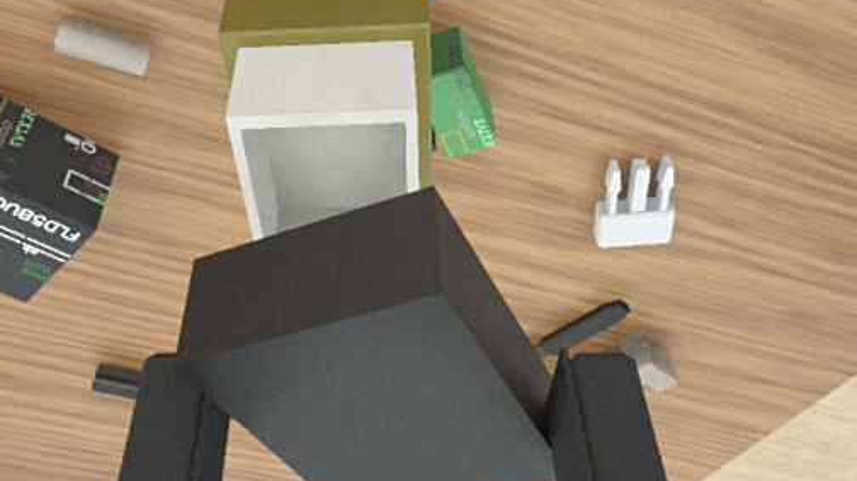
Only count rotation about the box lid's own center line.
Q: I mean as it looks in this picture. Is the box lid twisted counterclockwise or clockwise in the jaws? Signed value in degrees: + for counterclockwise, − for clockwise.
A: 25.1
